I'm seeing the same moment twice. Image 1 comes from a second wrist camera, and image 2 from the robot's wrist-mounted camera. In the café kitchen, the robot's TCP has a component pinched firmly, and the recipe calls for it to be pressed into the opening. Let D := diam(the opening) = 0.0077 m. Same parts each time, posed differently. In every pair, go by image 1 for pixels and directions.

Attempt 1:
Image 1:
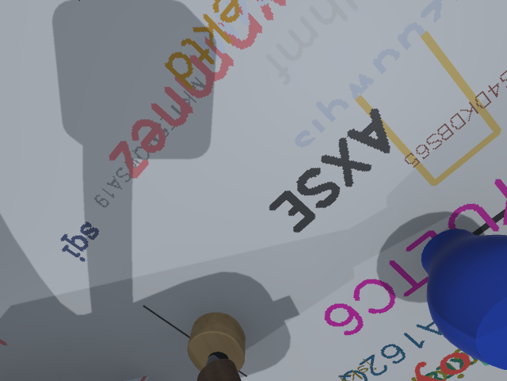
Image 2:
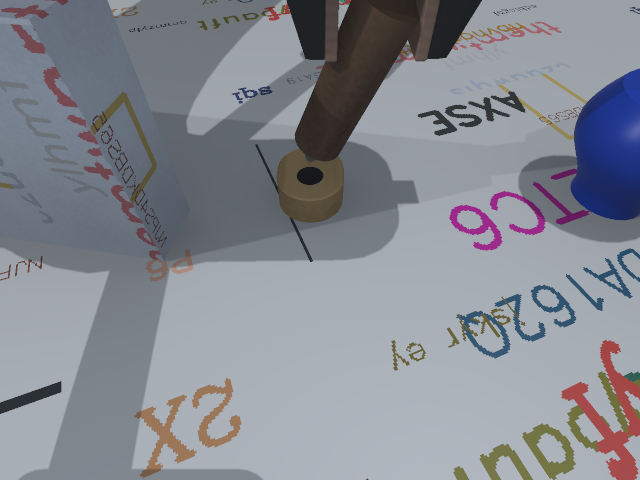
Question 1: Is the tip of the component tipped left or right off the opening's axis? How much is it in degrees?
Left, 22°
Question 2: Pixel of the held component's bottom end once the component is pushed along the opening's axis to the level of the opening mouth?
[212, 351]

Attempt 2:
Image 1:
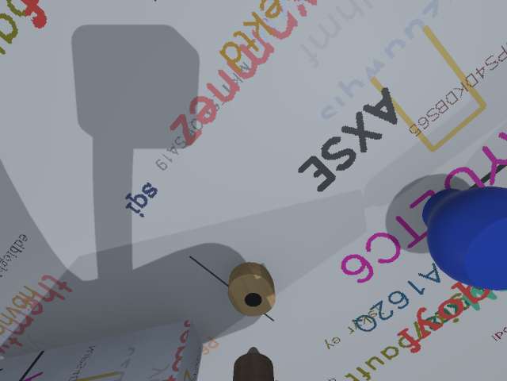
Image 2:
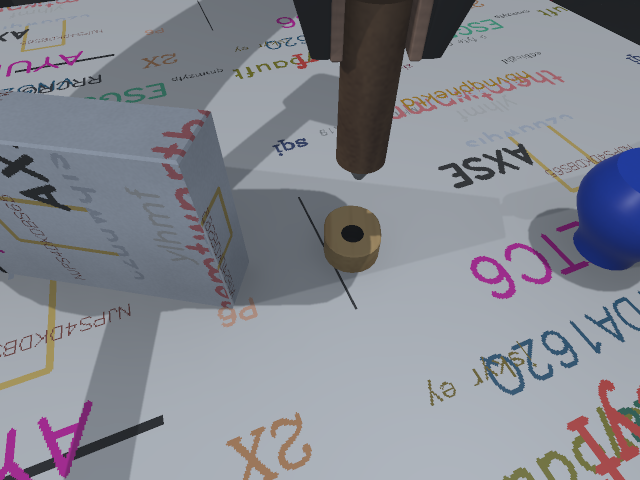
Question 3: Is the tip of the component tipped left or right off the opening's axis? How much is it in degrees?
0°
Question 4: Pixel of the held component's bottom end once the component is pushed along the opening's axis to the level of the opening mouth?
[253, 299]

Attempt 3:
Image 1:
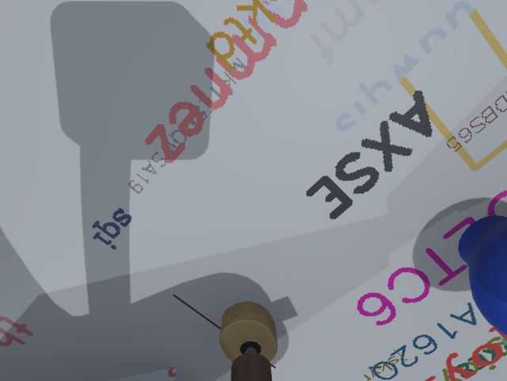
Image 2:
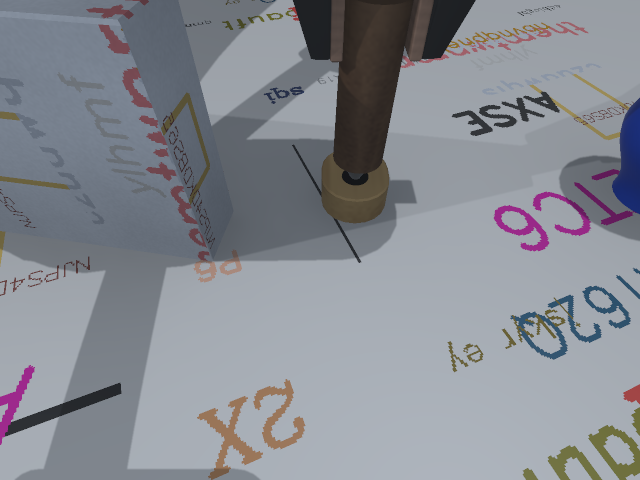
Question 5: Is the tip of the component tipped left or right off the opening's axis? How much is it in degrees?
Left, 1°
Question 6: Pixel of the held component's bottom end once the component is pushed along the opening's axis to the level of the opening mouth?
[250, 349]
